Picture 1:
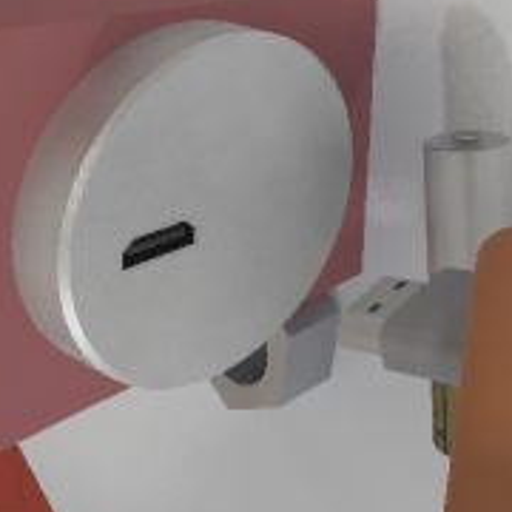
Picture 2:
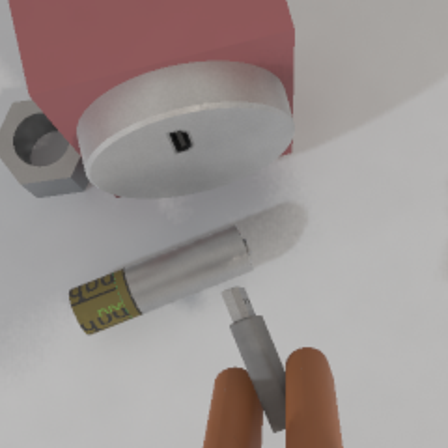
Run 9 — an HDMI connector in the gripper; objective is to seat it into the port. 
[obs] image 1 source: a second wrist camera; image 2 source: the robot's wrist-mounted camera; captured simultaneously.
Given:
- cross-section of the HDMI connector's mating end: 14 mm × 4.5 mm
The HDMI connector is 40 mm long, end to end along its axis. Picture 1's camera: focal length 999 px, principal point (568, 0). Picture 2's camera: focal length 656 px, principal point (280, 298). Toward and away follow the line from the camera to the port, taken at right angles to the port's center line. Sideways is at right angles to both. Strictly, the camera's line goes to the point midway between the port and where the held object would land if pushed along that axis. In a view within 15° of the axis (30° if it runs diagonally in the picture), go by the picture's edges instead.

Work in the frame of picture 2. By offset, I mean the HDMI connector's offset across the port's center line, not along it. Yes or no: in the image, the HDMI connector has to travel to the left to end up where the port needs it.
Yes
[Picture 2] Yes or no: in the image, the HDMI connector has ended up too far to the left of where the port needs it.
No
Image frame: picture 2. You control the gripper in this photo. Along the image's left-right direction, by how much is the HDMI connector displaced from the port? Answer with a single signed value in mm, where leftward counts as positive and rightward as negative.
-3.9 mm
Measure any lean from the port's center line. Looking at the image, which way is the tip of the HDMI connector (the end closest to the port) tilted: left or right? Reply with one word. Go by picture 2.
left
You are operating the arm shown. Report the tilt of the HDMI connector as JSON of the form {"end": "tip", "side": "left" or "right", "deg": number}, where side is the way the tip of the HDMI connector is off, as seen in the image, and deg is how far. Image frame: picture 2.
{"end": "tip", "side": "left", "deg": 8.0}
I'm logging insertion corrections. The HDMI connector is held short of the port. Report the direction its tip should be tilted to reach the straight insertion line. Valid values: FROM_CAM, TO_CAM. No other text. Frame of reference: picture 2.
FROM_CAM
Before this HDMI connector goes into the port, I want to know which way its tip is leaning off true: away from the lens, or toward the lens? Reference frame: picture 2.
Toward the lens
